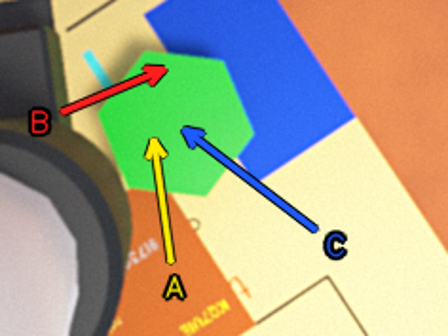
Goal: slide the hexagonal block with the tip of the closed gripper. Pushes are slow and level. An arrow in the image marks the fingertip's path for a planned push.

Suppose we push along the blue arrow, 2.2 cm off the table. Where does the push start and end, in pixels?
From (314, 229) to (185, 130)

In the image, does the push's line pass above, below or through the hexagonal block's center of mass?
Through it

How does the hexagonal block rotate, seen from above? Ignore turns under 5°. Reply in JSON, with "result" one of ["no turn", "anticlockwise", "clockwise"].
{"result": "no turn"}
